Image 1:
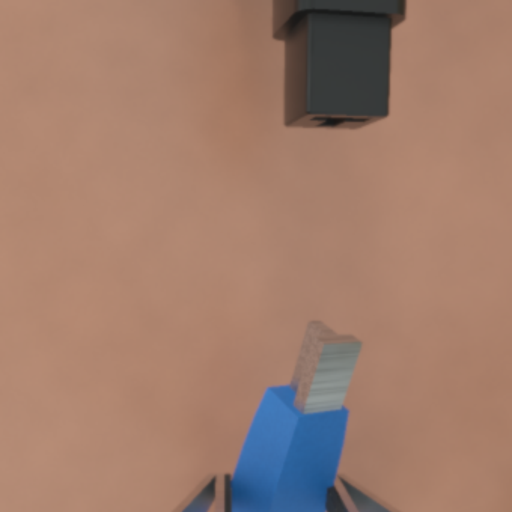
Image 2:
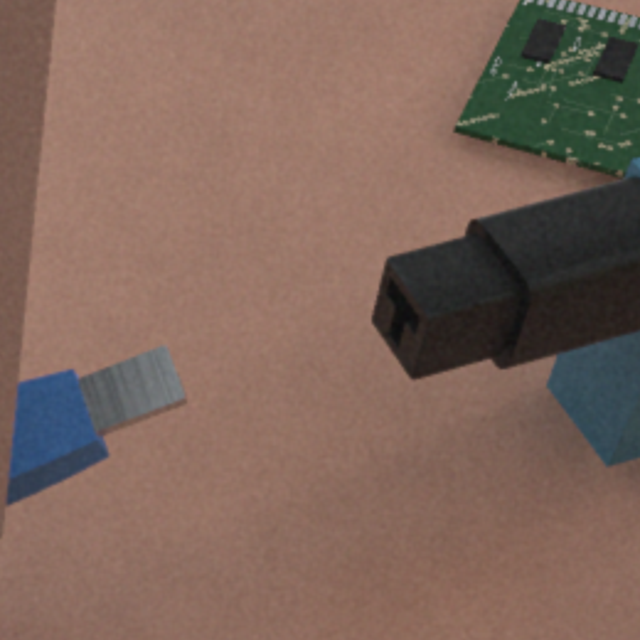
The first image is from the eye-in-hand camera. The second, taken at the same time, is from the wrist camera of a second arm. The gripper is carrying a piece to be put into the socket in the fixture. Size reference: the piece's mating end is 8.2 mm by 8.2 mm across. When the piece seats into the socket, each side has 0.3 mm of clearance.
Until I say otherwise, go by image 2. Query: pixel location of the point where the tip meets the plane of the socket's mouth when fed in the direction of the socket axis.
(398, 319)
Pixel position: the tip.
(179, 379)
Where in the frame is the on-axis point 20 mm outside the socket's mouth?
(268, 355)
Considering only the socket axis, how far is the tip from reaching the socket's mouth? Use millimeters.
33 mm
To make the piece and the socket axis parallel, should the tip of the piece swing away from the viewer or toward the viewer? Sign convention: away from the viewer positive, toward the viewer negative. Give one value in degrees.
21
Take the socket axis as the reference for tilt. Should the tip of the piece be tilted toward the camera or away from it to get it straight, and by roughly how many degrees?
Away from the camera, 21°
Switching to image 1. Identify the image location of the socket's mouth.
(334, 122)
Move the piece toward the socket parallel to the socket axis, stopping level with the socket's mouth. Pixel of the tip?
(333, 122)
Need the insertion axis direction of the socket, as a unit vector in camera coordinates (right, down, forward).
[0.00, -0.99, -0.15]
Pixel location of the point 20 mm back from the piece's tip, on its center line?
(297, 432)
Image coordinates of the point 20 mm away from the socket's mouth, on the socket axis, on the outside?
(331, 250)
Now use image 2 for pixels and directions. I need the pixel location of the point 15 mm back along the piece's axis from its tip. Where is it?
(78, 418)
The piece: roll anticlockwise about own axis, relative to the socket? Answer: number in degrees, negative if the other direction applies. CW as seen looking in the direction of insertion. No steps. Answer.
-20
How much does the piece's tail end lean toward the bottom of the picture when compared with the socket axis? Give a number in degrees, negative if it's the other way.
6
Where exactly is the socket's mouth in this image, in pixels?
(398, 319)
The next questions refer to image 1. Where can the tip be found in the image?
(328, 331)
